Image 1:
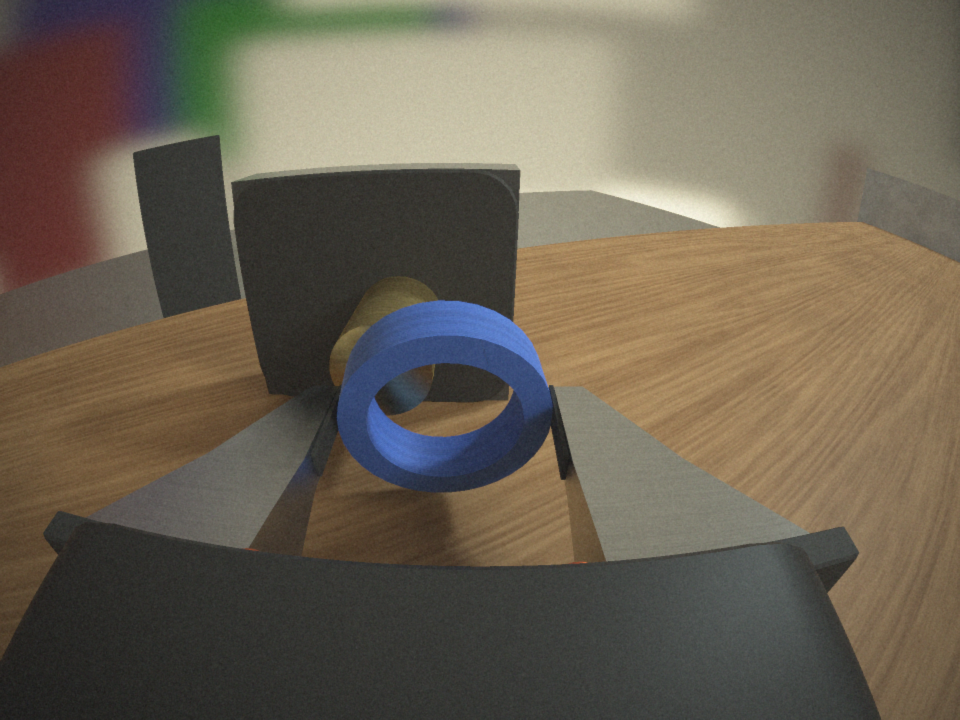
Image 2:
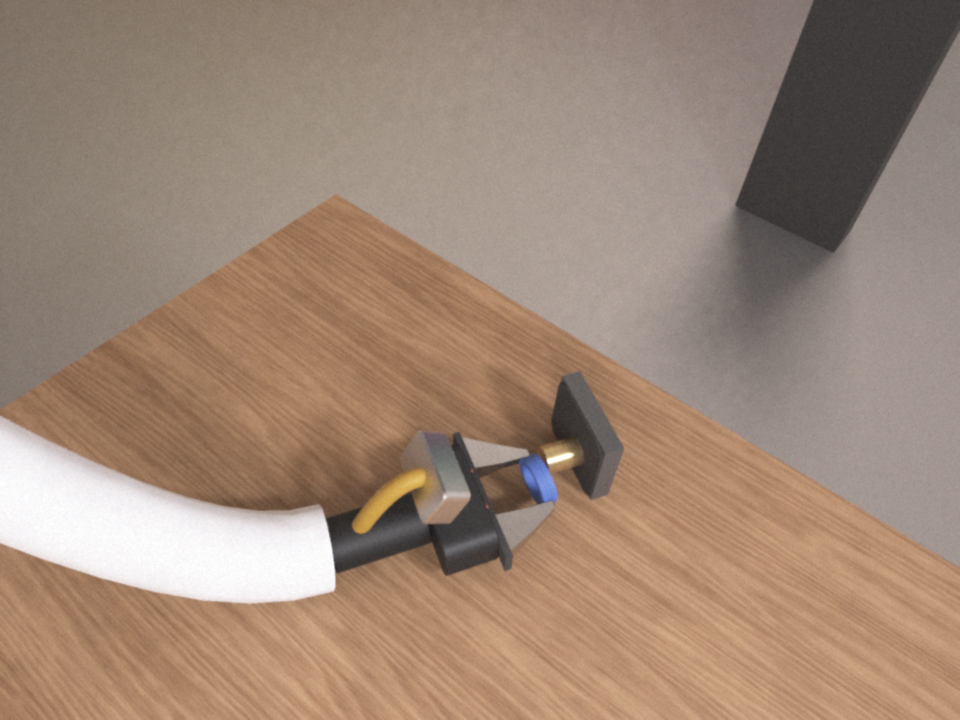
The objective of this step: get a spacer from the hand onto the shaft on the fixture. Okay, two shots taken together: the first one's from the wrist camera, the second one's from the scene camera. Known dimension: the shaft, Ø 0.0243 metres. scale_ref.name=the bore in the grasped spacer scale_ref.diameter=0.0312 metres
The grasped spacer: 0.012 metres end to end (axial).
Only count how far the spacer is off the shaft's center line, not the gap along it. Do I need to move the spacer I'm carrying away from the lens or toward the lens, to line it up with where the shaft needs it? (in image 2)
I need to move it away from the lens.

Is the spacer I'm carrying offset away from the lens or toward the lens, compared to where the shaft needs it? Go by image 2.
It's offset toward the lens.

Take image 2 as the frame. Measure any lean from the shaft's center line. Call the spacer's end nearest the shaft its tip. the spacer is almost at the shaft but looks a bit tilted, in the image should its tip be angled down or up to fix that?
its tip should be angled down.

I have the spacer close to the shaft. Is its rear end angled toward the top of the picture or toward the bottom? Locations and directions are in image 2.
Bottom

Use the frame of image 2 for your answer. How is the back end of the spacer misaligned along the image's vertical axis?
Tilted down

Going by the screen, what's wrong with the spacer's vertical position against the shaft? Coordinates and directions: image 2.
It's low

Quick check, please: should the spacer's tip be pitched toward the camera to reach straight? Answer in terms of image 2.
No

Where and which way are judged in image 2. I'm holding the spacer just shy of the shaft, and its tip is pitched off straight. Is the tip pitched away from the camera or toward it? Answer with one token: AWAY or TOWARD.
TOWARD
